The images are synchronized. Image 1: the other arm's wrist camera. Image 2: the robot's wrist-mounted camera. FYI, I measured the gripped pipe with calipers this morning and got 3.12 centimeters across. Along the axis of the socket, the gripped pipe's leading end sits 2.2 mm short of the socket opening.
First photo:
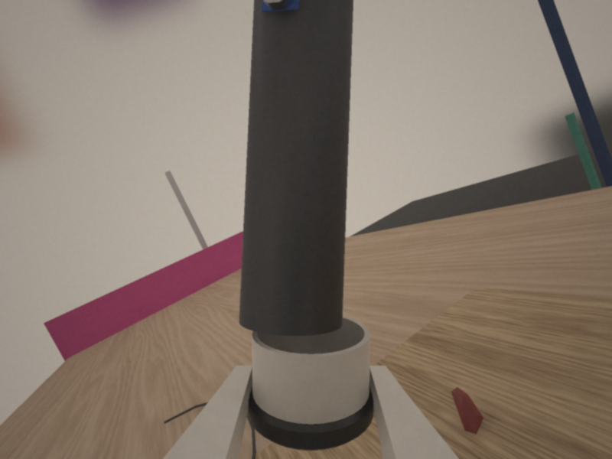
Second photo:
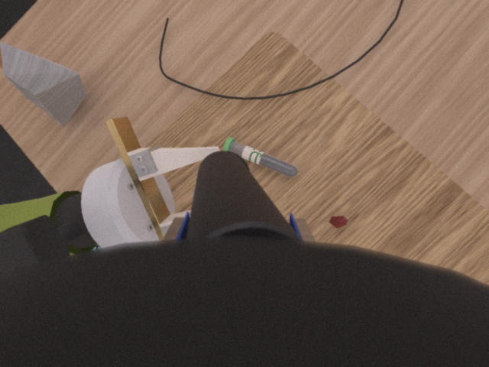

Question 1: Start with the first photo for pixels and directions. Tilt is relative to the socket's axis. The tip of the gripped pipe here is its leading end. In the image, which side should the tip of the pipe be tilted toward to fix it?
Right

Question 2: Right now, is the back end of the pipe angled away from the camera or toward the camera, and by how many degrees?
Away from the camera, 6 degrees

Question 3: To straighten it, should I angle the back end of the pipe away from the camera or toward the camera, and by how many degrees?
Toward the camera, 6 degrees

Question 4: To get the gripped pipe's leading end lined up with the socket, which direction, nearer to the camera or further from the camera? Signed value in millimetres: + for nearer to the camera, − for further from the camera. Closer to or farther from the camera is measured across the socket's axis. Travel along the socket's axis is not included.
2

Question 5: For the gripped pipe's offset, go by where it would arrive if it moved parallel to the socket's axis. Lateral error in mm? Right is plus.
-6 mm
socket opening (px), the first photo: (310, 330)
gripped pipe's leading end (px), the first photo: (291, 321)
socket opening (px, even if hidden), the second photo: (222, 183)
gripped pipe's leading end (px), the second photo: (222, 174)
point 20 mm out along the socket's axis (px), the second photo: (220, 191)
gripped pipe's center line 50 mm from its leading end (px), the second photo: (227, 196)
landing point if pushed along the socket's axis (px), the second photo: (222, 174)
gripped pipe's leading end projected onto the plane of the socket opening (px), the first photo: (291, 328)
